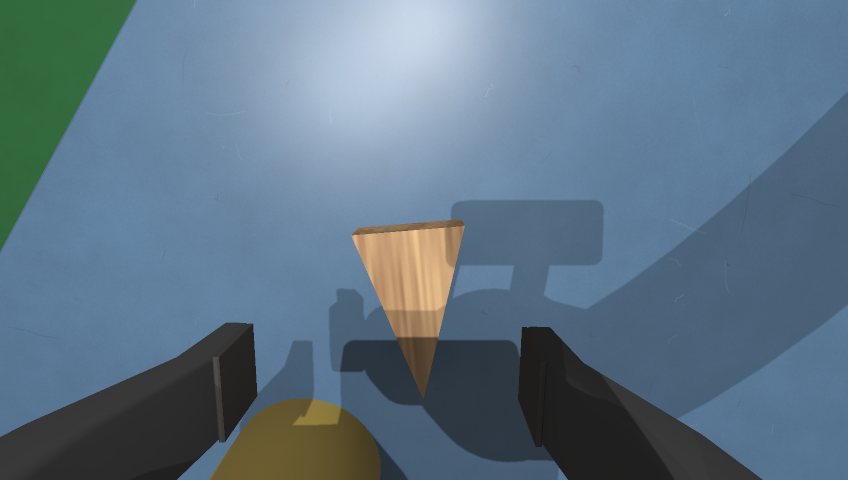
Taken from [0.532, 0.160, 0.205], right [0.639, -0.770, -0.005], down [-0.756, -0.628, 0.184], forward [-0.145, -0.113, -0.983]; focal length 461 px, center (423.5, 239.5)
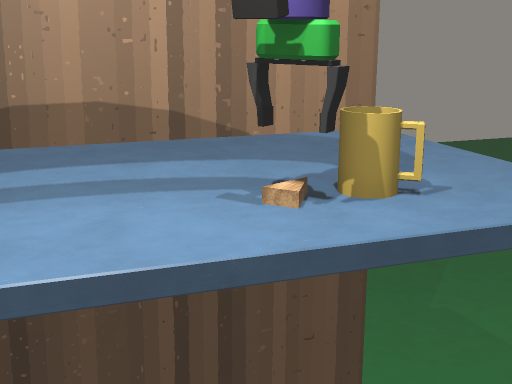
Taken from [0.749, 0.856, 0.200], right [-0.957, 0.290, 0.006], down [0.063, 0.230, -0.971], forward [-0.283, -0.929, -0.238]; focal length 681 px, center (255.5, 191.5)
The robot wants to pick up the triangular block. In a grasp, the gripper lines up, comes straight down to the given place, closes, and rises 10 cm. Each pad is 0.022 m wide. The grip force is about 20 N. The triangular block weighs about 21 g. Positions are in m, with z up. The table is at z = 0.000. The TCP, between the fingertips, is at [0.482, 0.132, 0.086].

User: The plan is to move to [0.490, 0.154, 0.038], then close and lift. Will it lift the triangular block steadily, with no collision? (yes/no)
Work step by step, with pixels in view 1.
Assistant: Open fingertips: [267, 250] and [463, 253]
Their height above the table: 0.038 m
Way in: clear.
Between the pads: nothing. They close 0.018 m short of it.
Answer: no

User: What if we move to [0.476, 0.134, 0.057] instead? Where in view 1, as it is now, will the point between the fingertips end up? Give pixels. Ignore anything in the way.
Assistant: [379, 333]

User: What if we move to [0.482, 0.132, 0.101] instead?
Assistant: [382, 389]
